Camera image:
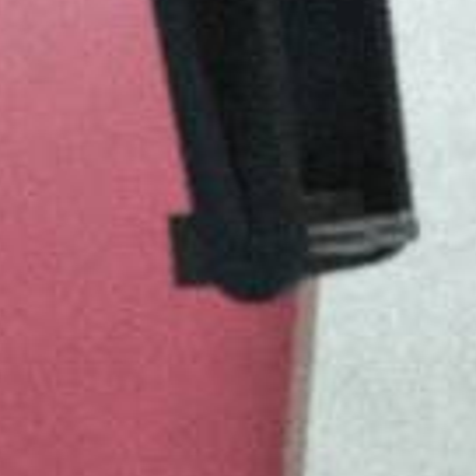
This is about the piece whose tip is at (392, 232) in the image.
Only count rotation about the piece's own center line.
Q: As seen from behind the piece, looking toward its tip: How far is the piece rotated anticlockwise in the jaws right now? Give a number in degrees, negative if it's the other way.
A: 5

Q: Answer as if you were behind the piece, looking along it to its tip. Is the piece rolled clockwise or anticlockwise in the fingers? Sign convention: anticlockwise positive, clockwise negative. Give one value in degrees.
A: 5

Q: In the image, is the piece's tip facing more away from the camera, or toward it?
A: toward
